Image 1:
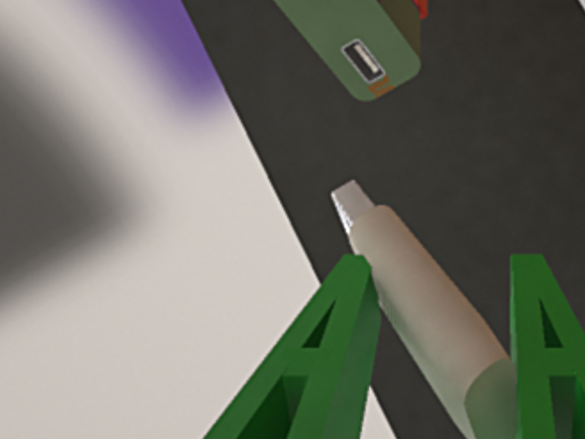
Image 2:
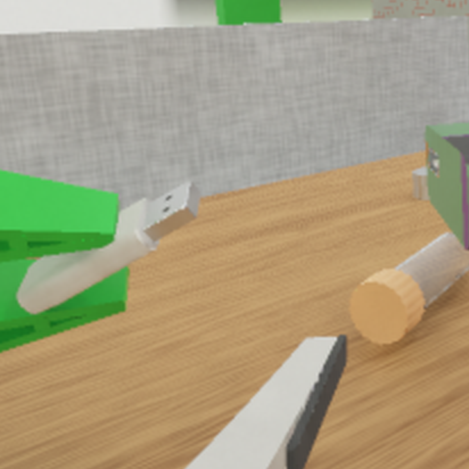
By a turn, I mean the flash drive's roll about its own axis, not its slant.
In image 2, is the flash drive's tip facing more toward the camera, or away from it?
Toward

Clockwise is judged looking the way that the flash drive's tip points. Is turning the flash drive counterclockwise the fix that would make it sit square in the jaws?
No

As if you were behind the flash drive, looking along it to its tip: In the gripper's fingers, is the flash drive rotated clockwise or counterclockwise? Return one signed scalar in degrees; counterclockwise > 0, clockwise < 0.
14
